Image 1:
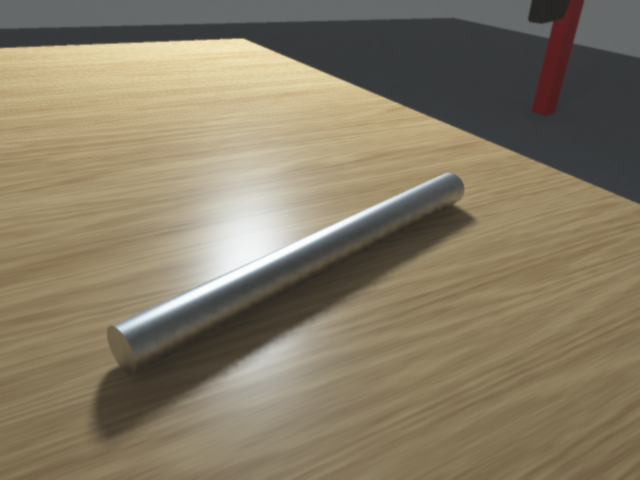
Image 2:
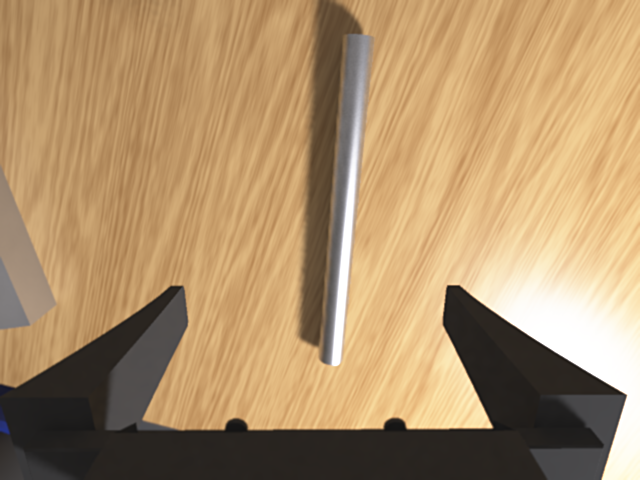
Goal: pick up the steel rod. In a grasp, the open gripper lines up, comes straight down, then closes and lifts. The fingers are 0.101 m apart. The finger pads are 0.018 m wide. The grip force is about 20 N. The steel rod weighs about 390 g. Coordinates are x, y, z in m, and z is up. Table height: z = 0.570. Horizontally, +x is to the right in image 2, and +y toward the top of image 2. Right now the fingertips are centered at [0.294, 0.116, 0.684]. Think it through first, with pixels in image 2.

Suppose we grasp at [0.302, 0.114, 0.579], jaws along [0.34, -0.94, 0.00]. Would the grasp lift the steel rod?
Open fingertips: [299, 151] and [352, 294]
Their height above the table: 0.009 m
Way in: a finger hits the steel rod at [342, 303].
Answer: No
